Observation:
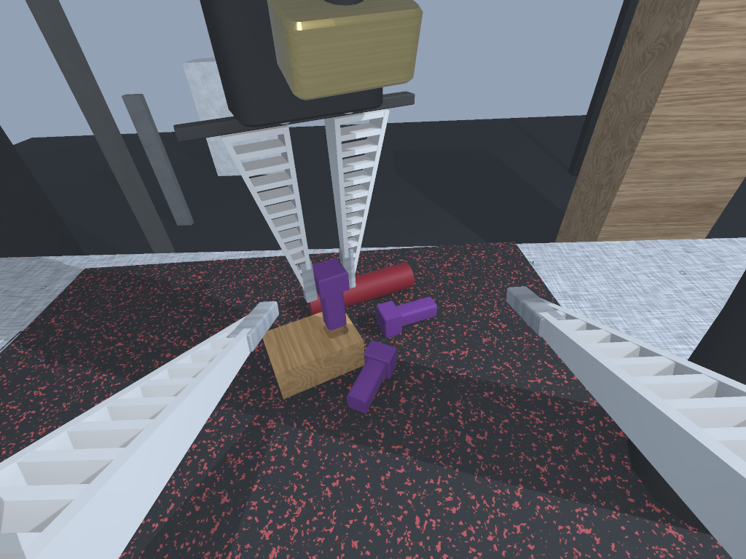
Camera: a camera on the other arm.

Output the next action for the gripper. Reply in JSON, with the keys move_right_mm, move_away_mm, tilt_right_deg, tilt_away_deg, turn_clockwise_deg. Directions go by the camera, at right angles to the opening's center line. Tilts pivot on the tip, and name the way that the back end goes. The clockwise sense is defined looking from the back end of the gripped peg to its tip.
{"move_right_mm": 0.0, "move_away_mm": 0.1, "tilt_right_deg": 0, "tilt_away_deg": 0, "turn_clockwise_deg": 0}
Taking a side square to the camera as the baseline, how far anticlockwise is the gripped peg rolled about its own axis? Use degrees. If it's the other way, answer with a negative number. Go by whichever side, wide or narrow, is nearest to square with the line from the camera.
+16.5
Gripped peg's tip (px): [335, 321]
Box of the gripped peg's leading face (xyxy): [322, 312, 347, 331]
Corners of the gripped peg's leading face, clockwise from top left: [322, 318], [340, 312], [347, 324], [329, 331]
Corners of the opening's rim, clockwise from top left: [321, 325], [341, 318], [350, 332], [329, 340]
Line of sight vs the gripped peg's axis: 45.6°
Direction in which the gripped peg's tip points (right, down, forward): [0.04, 0.78, 0.63]
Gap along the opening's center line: 8.7 mm
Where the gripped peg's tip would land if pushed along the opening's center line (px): [336, 328]
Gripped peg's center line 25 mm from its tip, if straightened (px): [331, 299]
